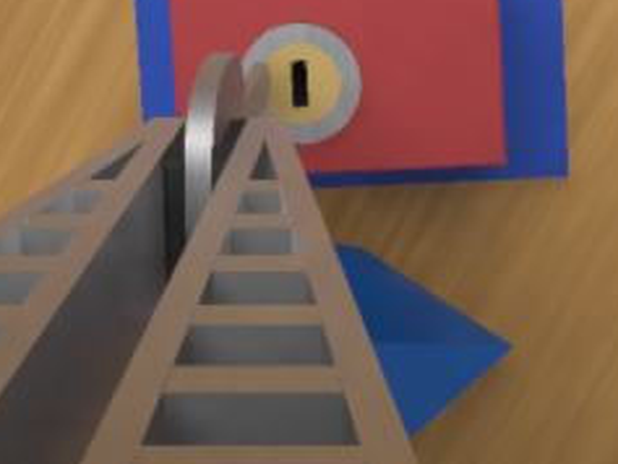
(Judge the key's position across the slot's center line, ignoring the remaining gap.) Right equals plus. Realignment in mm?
5.3 mm
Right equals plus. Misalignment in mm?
-5.3 mm
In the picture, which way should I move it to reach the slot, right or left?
right
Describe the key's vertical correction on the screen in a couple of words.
Move it down
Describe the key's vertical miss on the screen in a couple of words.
Too far up
